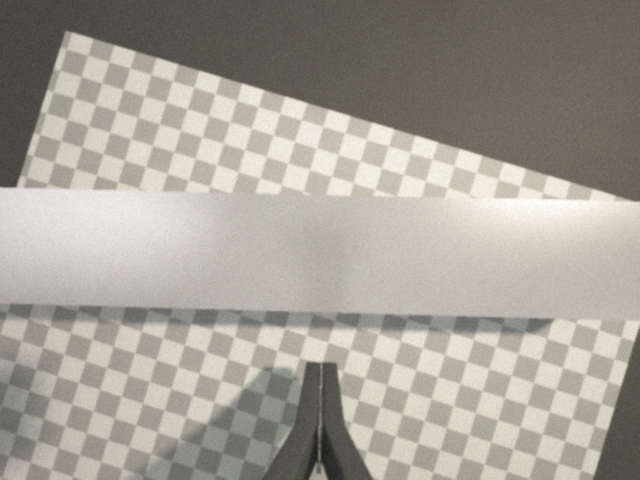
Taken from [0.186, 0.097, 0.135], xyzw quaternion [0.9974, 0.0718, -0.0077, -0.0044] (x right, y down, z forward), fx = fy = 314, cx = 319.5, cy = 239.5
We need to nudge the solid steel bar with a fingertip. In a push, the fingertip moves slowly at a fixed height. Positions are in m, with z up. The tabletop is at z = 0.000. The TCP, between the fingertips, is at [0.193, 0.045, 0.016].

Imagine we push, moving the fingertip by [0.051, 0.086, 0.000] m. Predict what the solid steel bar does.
It slides, and turns counterclockwise by about 25° (seen from above).

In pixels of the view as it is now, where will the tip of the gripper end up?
[487, 175]

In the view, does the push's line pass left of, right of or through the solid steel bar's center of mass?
Right of it

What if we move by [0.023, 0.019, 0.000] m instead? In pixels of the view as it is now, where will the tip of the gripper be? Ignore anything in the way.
[389, 341]
